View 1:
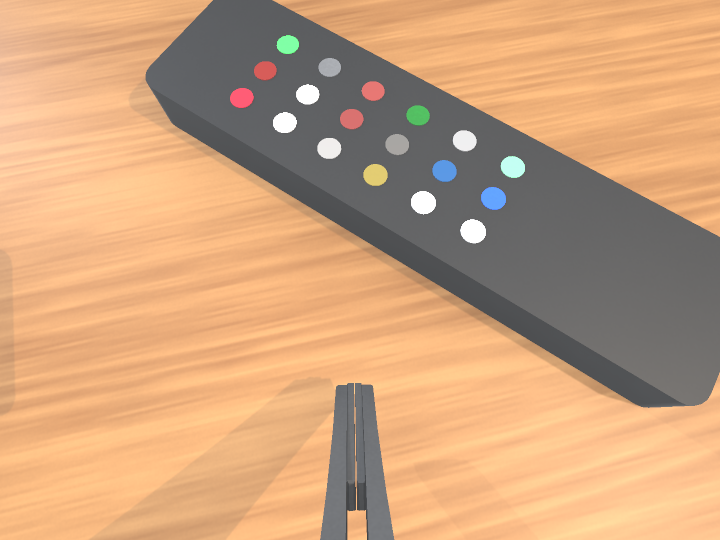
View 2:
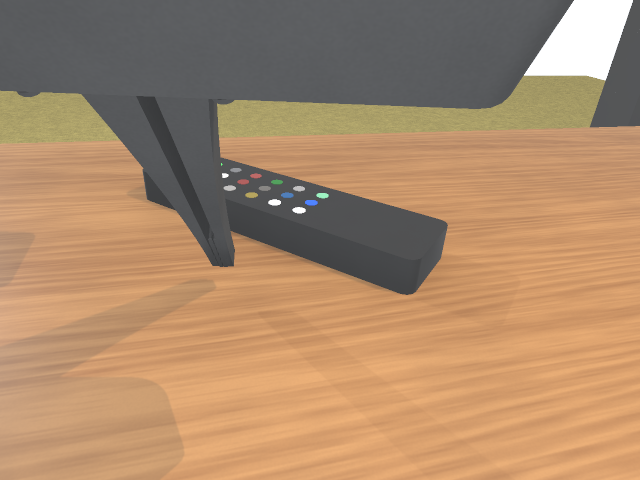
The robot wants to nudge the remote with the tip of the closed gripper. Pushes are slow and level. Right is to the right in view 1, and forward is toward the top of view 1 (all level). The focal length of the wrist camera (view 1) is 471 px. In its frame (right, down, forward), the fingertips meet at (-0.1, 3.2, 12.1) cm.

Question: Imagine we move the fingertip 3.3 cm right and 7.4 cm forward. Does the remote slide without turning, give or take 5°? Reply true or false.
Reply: false
